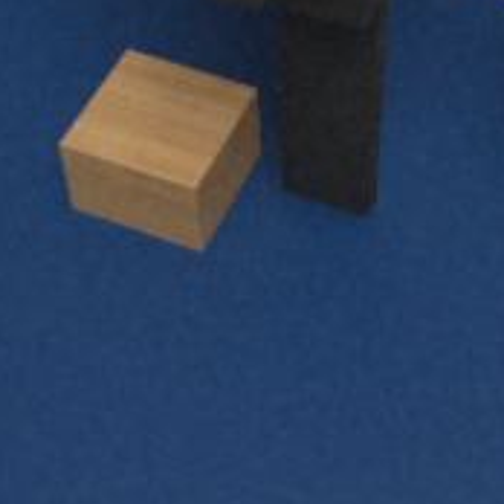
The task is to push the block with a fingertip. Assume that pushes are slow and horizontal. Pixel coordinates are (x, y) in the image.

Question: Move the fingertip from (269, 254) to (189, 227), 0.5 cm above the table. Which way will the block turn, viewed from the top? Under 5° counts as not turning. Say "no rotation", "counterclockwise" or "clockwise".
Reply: clockwise
